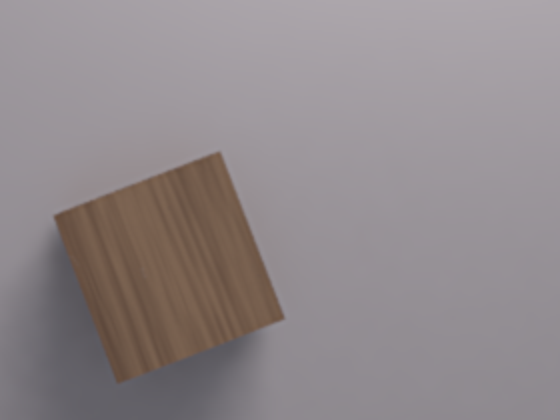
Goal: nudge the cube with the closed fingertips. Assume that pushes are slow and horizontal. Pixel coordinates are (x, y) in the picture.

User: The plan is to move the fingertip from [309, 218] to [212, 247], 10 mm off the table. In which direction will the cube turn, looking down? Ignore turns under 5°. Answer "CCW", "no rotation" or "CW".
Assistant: no rotation
